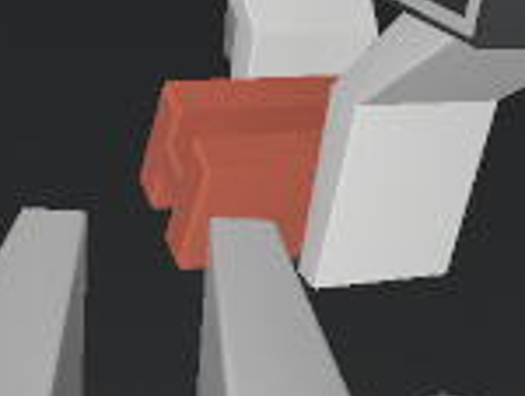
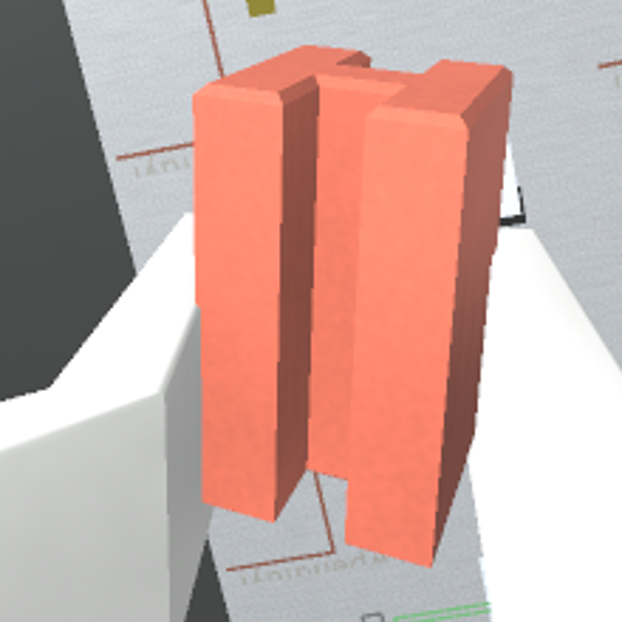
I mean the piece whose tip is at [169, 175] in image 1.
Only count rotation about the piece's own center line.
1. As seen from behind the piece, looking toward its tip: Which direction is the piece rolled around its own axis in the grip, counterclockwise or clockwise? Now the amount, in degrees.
counterclockwise, 17 degrees
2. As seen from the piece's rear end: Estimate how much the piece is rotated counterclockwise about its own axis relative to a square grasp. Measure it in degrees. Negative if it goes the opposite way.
17
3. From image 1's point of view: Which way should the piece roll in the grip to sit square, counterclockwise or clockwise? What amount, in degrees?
counterclockwise, 17 degrees
